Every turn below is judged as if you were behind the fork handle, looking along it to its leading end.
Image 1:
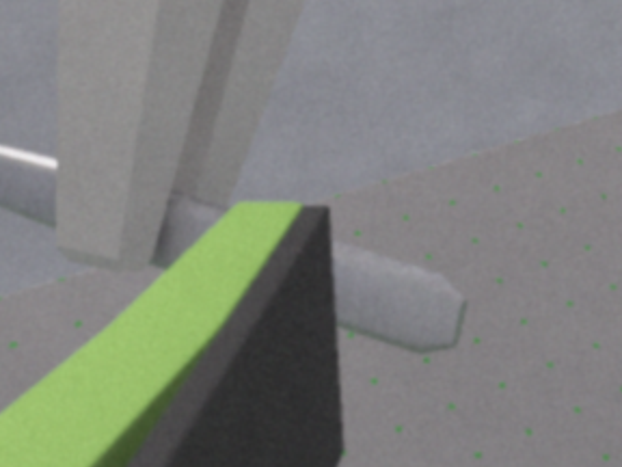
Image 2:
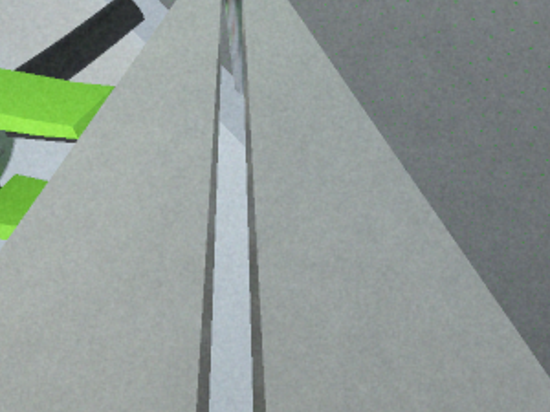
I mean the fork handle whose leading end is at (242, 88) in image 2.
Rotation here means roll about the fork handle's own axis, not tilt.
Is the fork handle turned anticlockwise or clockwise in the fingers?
clockwise

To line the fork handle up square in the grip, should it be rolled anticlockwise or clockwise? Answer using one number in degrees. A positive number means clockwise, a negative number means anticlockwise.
-11.4
